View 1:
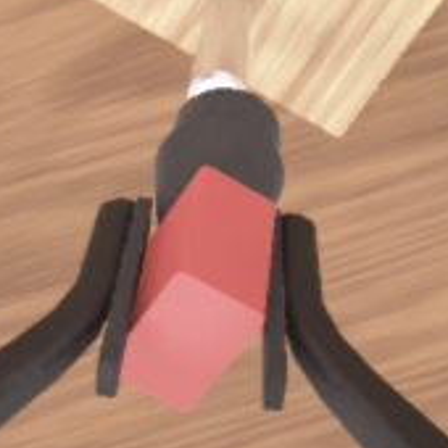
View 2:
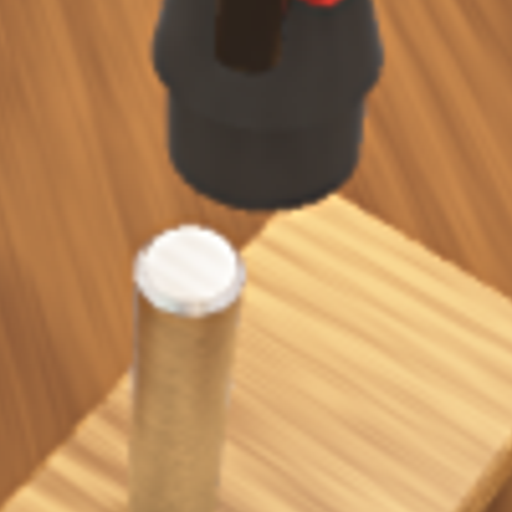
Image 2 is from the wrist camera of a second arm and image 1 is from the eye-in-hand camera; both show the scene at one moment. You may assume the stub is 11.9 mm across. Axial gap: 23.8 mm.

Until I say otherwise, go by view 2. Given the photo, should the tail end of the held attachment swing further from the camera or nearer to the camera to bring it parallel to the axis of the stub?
nearer
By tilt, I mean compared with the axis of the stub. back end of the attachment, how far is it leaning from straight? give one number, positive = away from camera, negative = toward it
+4.5°
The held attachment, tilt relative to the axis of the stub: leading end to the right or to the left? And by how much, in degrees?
right, 3.2°
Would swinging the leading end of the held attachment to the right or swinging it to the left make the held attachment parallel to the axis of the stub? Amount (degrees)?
left, 3.2°
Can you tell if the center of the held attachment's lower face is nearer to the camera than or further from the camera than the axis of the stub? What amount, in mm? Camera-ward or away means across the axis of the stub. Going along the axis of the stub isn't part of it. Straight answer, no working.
nearer, 3 mm
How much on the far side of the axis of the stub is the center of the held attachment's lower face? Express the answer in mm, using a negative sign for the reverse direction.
-3
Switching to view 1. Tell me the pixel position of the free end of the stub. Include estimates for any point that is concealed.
[217, 100]
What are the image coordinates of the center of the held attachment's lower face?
[227, 133]
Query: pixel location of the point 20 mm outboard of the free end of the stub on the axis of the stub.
[211, 152]
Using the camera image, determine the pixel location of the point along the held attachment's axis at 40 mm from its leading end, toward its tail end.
[190, 308]
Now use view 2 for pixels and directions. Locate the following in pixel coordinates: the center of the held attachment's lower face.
[264, 143]
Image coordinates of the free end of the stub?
[190, 263]
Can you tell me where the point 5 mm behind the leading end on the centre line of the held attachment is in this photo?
[265, 104]
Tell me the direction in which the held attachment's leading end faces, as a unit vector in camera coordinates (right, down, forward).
[0.07, 0.64, 0.77]
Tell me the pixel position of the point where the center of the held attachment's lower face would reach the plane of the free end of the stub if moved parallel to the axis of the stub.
[246, 291]
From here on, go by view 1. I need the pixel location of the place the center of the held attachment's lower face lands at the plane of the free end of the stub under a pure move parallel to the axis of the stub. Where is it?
[232, 72]
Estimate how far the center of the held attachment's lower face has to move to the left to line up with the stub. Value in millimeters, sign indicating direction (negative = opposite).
2
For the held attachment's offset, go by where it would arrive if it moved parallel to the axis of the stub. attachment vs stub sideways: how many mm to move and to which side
2 mm, left
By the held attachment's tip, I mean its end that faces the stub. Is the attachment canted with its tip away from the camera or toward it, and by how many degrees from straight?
Tip toward the camera, 3.5°
